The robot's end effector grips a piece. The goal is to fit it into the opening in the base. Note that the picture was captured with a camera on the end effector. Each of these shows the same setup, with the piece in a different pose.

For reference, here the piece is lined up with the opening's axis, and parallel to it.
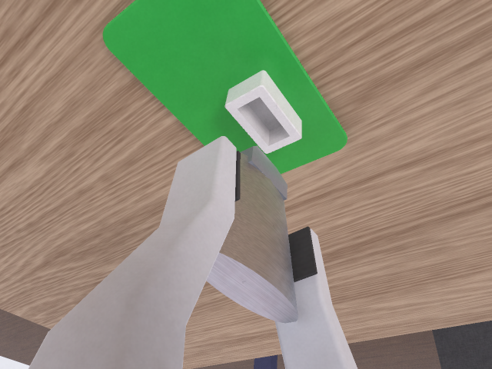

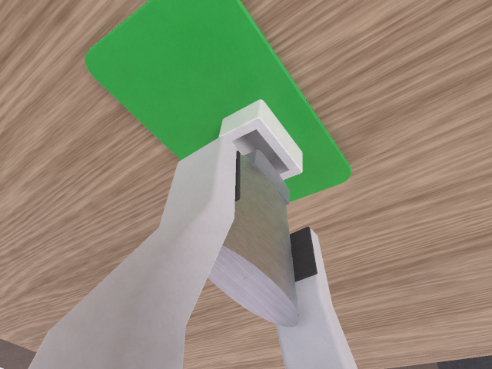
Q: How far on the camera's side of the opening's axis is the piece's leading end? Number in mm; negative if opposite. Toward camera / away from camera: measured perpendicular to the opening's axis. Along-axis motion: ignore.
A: -2
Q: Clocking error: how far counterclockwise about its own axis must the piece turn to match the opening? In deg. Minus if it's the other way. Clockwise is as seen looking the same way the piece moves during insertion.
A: 0
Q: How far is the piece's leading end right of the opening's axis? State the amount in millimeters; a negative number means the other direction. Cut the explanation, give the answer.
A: 1
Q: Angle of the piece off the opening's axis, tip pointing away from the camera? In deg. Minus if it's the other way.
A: 3
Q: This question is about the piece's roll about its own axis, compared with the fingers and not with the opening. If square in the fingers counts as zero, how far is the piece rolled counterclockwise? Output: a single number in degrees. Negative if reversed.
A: 0

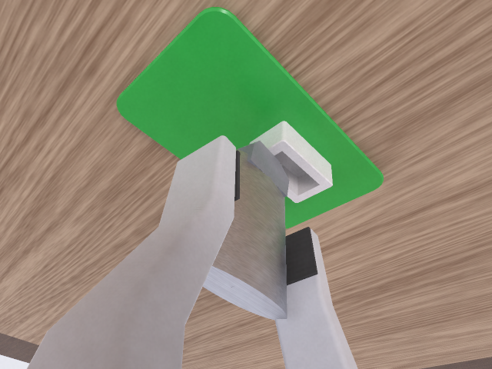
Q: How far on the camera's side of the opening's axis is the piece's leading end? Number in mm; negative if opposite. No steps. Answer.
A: 11
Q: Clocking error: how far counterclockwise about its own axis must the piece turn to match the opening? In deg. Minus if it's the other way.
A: 8
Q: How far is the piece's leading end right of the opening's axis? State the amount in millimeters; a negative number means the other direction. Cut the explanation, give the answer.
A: -10
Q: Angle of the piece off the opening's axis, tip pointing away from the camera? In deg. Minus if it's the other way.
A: -7
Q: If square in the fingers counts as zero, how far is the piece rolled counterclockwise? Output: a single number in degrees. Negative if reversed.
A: 0

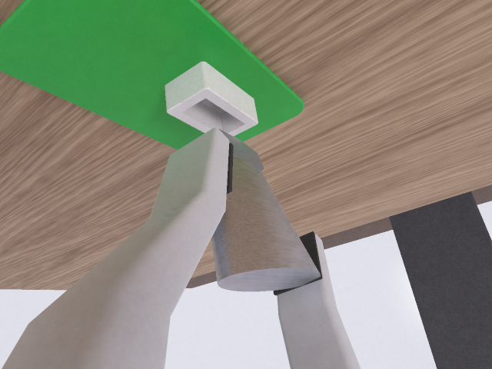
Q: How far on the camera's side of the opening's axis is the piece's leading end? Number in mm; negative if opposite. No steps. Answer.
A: 1
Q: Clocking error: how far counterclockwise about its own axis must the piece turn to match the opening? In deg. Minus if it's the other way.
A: -2
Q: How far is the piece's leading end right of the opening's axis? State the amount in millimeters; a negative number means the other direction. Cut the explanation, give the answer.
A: 2
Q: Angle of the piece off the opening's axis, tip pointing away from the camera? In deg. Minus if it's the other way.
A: 6
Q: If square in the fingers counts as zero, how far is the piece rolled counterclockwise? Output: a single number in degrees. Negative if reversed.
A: 7

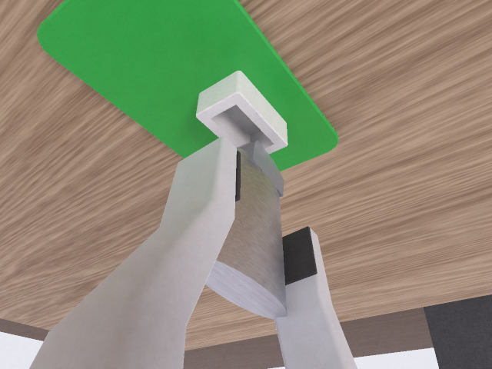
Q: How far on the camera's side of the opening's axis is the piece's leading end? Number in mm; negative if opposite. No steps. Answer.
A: -8
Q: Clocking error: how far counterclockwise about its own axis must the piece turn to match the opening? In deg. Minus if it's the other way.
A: 6
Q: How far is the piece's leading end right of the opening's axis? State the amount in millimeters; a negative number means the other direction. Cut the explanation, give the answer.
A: 6
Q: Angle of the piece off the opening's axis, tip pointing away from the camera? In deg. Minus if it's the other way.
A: 0
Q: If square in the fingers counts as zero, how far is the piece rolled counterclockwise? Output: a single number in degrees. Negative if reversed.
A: -6

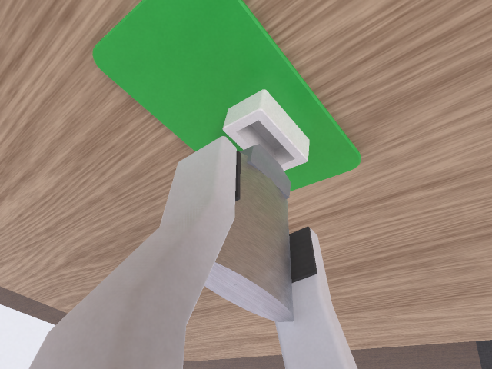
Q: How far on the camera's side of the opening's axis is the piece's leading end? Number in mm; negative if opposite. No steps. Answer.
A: 0
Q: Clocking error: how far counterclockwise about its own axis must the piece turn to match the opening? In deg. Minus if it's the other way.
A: 0
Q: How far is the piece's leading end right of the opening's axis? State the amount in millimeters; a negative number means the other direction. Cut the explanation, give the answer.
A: 0
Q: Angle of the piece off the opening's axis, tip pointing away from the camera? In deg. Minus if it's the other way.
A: 0
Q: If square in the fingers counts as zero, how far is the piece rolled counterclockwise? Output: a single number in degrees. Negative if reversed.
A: 3
